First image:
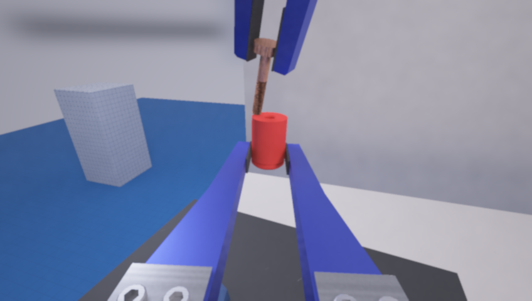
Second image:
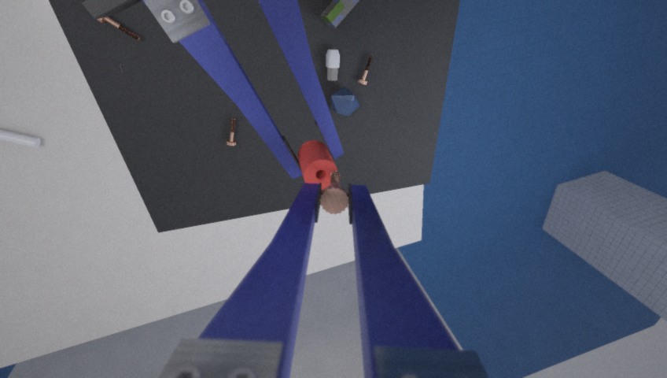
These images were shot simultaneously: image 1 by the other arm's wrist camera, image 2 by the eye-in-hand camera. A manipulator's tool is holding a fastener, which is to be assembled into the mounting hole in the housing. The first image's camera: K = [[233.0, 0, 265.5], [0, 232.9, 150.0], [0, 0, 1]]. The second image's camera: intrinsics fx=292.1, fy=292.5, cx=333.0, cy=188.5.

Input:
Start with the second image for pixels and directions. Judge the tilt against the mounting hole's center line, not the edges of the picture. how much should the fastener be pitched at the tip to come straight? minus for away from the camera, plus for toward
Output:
+16°

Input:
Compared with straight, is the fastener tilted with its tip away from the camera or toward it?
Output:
It's tilted with its tip away from the camera.

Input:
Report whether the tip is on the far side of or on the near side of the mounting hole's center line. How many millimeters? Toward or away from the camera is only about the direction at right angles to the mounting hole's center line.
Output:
Far side, 2.7 mm

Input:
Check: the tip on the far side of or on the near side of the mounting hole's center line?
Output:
Far side

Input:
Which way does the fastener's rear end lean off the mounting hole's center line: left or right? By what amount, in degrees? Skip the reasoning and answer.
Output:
Left, 9°

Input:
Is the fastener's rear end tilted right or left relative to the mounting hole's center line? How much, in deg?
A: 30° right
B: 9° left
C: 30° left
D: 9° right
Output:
B
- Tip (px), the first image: [256, 112]
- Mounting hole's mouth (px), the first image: [269, 116]
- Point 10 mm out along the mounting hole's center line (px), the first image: [270, 96]
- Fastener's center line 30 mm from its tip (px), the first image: [266, 53]
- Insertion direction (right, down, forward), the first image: [-0.03, 0.91, 0.41]
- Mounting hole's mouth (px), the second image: [321, 175]
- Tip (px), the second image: [335, 174]
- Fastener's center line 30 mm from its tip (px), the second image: [334, 197]
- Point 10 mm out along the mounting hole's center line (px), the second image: [324, 185]
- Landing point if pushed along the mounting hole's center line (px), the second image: [335, 173]
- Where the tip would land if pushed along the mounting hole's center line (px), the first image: [256, 114]

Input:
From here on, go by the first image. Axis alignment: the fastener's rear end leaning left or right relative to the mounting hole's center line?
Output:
Right

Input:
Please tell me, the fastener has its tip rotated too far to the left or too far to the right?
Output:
Too far to the left.
